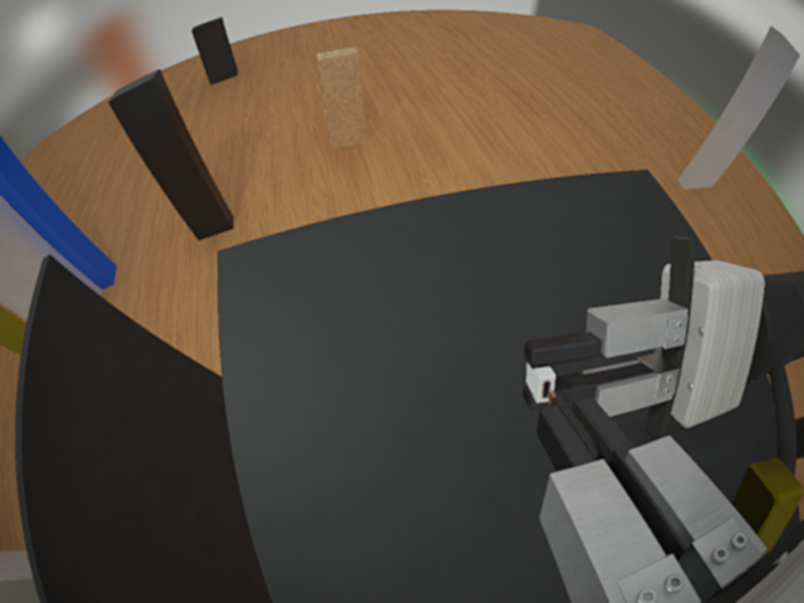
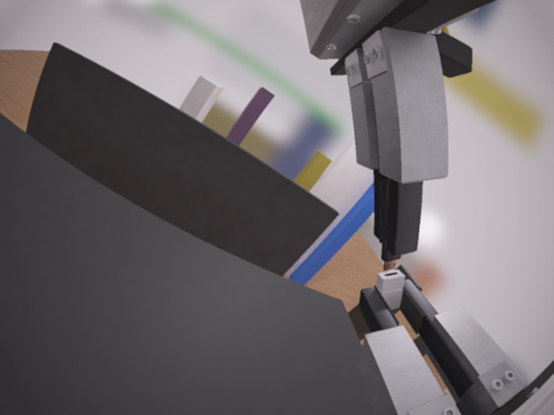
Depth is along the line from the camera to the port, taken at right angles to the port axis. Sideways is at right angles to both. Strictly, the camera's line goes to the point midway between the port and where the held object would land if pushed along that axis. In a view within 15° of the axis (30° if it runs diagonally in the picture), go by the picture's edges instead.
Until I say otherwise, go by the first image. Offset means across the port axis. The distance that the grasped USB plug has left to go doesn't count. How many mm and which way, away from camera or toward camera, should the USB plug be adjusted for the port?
2.1 mm toward the camera.
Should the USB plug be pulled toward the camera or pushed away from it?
pulled
